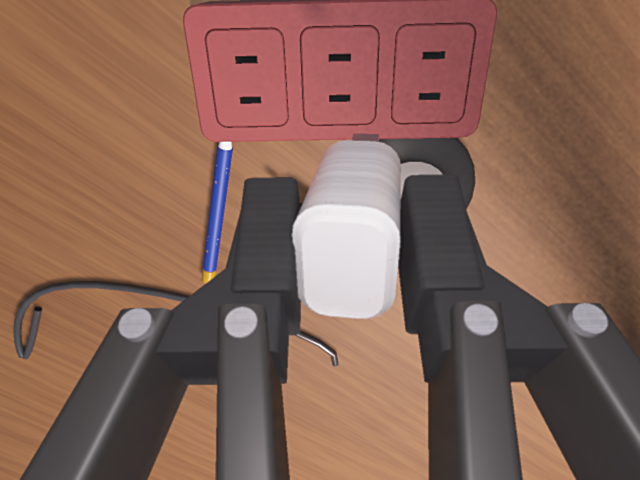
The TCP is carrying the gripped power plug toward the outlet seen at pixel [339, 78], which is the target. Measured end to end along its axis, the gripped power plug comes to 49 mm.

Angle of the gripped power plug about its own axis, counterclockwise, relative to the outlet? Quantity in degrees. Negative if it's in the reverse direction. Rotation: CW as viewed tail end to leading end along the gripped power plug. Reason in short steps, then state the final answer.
Across its leading end, its midline runs from (353, 159) to (377, 160)
Matched to the outlet, that would run from (353, 159) to (377, 160)
So it's rolled about 0°
Final answer: 0

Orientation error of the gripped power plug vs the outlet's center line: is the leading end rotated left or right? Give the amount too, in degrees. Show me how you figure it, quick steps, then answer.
Leading end at (365, 160)
30 mm back along its center line: (354, 217)
If it were straight, that would be at (377, 215)
The difference has a component of 22.7 px left
At about 5.06 px/mm, that's 22.7 / 5.06 = 4.5 mm
Its tail end leans asin(4.5 / 30) = 9° that way, so its leading end points right
Final answer: Right, 9 degrees

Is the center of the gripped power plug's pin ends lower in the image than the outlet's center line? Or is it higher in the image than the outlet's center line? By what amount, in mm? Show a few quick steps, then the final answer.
Leading end at (365, 160), outlet at (339, 78)
Gap along the axis ≈ 43.3 mm
Pushed straight in, it lands at (355, 114)
Its miss has a component of 35.8 px toward the bottom of the picture
Scale that way ≈ 3.08 px/mm
Offset = 35.8 / 3.08 = 11.6 mm
Final answer: Lower, 11.6 mm

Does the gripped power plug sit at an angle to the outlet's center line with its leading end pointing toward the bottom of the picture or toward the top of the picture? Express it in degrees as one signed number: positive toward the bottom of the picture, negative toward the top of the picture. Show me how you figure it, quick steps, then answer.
Leading end at (365, 160)
30 mm back along its center line: (354, 217)
If it were straight, that would be at (377, 215)
The difference has a component of 2.4 px toward the bottom of the picture
At about 4.47 px/mm, that's 2.4 / 4.47 = 0.5 mm
Its tail end leans asin(0.5 / 30) = 1° that way, so its leading end points toward the top of the picture
Final answer: -1
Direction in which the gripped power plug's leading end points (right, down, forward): [0.16, -0.53, 0.84]
